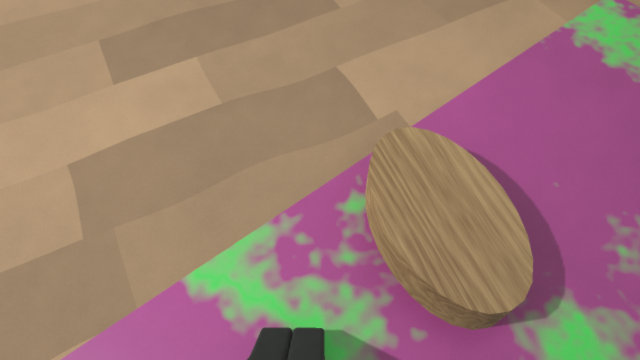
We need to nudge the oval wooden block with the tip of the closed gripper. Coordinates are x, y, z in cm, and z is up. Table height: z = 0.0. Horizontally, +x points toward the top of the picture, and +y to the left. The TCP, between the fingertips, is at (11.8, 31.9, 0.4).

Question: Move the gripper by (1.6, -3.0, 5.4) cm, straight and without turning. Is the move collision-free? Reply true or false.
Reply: true
